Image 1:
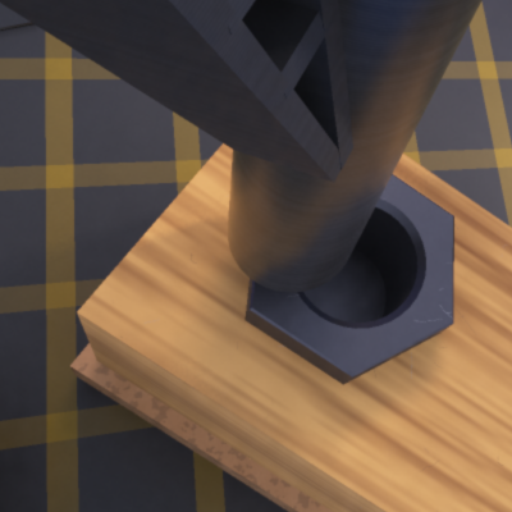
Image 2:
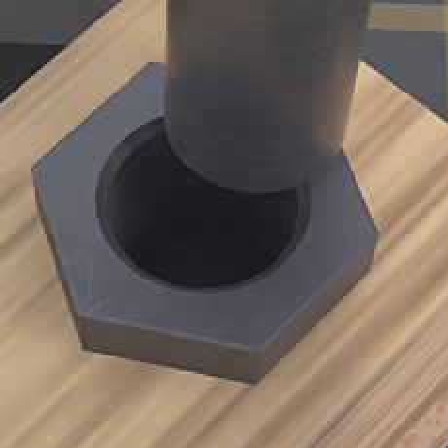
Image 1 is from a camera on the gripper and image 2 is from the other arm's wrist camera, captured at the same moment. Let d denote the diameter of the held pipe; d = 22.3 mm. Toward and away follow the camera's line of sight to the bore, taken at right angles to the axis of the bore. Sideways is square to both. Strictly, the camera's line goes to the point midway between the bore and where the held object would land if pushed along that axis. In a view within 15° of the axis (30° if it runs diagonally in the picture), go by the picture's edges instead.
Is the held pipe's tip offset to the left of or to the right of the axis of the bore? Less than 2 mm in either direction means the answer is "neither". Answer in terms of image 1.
Left
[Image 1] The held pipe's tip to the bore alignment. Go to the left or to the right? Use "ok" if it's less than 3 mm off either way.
Right
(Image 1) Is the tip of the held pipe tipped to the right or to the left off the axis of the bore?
Right
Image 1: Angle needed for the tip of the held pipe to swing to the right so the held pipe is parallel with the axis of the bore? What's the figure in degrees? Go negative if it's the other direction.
-2
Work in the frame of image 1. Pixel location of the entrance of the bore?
(359, 259)
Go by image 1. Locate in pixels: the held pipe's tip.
(292, 231)
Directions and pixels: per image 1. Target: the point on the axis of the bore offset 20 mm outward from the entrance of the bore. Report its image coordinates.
(383, 224)
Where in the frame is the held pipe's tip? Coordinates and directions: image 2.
(255, 116)
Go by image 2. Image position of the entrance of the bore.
(203, 198)
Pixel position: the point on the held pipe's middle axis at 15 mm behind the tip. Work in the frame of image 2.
(264, 31)
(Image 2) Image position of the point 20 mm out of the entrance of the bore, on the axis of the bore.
(207, 95)
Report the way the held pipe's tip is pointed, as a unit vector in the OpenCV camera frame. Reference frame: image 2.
[-0.02, 0.42, 0.91]
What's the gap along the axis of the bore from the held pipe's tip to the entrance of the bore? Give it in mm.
0.6 mm
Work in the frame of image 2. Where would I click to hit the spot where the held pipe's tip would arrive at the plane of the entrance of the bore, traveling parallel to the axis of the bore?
(255, 119)
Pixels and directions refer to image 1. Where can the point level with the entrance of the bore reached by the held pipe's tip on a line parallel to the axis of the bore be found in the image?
(292, 232)
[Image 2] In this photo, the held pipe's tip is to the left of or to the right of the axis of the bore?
Right
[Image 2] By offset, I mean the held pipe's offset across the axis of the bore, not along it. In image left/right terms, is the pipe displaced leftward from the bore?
No
